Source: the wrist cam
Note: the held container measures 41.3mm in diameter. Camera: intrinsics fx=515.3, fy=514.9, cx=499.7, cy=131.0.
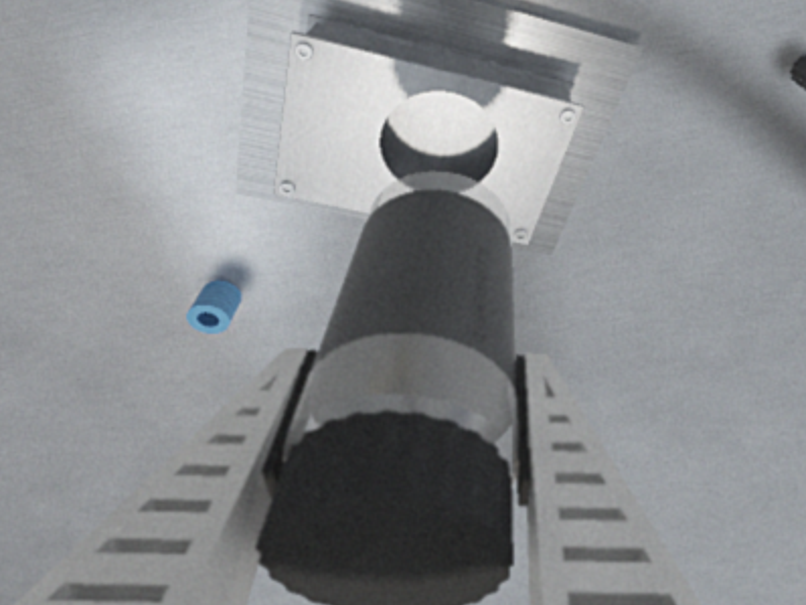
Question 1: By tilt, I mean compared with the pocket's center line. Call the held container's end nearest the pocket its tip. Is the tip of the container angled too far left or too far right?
Too far right
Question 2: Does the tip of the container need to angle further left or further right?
Further left
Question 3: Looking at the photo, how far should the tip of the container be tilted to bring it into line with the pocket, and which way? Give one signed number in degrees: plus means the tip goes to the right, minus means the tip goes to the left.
-3°
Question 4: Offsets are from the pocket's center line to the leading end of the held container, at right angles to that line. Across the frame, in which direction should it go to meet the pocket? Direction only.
left
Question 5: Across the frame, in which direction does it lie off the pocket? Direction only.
right
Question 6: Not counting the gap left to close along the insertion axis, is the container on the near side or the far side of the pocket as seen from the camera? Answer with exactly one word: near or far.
near
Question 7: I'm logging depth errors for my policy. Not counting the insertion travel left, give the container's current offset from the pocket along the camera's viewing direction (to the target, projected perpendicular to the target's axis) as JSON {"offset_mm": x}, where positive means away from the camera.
{"offset_mm": -9}
